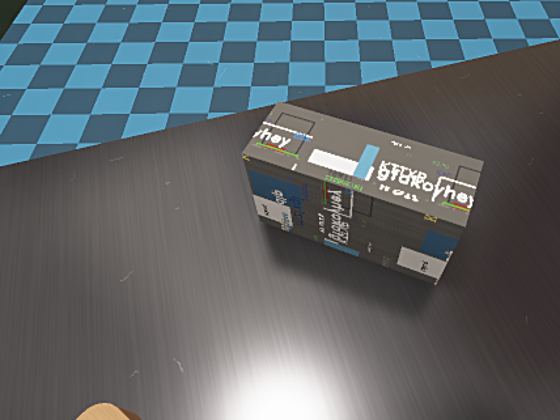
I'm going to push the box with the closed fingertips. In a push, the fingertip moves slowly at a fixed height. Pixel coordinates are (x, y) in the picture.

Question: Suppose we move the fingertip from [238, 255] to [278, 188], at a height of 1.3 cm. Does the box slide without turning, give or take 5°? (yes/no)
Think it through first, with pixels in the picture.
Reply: In the picture, it goes mostly up.
The center of mass is at [358, 194]. Projected to the push's height, it's at [357, 209].
The push's line passes left of the center of mass.
Pushing up, left of the center of mass, turns it clockwise.
Answer: no
